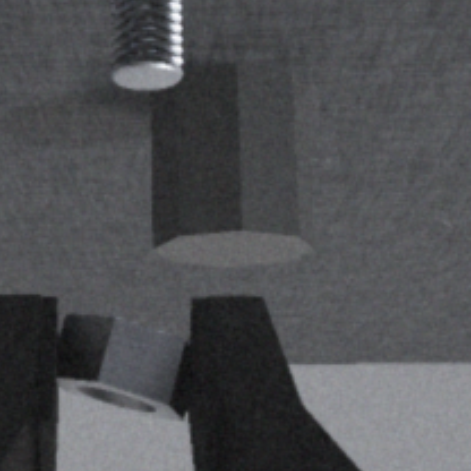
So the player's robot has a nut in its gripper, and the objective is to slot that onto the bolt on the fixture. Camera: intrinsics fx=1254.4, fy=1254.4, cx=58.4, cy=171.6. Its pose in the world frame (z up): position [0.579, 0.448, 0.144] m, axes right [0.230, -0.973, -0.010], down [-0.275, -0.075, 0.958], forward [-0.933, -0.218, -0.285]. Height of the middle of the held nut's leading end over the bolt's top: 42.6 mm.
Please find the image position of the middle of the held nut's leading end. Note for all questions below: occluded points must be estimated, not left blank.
x=133, y=335
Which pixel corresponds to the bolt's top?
x=146, y=78
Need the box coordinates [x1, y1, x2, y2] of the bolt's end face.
[112, 65, 181, 90]
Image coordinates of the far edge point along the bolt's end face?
x=146, y=90
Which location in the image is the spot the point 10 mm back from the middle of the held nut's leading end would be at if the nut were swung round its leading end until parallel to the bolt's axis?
x=133, y=401
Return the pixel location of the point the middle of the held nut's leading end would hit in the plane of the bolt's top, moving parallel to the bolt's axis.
x=131, y=76
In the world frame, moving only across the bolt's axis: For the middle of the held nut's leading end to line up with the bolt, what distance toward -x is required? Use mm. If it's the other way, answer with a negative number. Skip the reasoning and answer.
0.0
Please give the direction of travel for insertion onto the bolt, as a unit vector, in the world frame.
[0.00, 0.00, -1.00]
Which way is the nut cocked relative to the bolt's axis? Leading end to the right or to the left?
right
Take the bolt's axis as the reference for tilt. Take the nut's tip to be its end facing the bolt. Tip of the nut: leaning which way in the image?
Right
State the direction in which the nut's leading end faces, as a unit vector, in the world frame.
[0.03, -0.27, -0.96]
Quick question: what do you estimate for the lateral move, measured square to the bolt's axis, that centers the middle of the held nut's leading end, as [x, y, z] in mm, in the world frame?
[0.0, -2.6, 0.0]
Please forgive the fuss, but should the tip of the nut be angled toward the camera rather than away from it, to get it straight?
Yes
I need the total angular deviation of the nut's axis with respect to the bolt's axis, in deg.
16°
